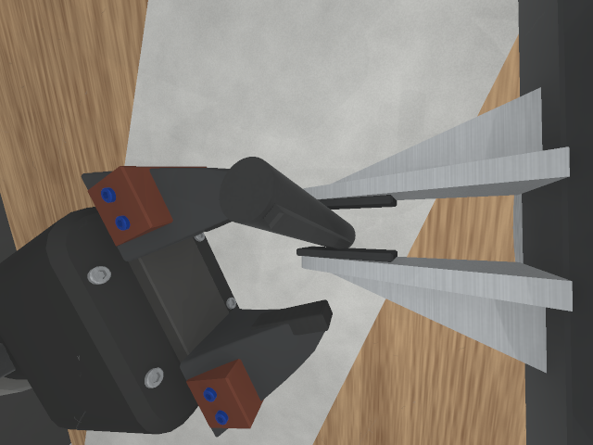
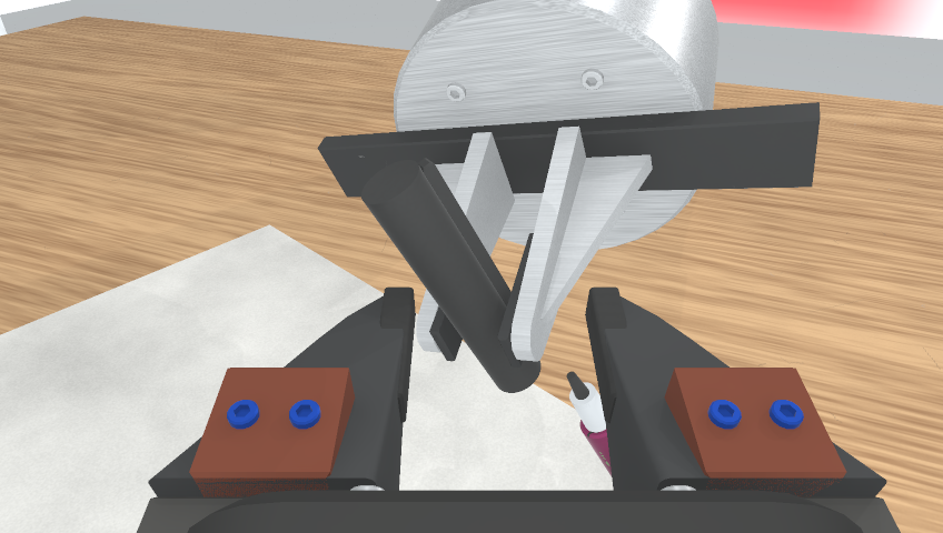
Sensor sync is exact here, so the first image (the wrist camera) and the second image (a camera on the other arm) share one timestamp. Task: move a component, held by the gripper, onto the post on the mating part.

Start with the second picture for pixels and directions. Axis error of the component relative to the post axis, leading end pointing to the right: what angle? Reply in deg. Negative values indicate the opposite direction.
-1
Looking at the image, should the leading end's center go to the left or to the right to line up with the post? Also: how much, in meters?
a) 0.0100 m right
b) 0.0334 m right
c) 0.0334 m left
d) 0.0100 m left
a
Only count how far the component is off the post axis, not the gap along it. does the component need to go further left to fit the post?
no
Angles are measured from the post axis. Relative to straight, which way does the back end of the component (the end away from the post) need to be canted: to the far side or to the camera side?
Far side
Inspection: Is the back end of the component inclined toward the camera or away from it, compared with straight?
The back end is inclined 4° toward the camera.
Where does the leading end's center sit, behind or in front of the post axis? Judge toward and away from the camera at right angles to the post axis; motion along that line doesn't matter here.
in front
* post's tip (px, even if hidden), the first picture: (364, 256)
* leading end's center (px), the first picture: (340, 235)
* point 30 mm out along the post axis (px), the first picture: (351, 246)
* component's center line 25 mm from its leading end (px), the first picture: (317, 224)
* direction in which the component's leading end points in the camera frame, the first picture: [0.46, 0.18, 0.87]
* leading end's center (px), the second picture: (517, 372)
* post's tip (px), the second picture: (570, 375)
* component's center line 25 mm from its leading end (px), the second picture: (471, 302)
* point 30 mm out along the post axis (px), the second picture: (518, 290)
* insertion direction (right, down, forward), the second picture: [0.46, 0.70, 0.54]
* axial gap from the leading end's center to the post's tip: 0.0117 m
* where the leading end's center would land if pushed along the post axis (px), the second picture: (538, 402)
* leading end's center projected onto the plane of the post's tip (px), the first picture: (346, 240)
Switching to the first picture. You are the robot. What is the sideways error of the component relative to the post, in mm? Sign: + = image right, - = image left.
-6.9 mm
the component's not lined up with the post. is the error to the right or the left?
to the left
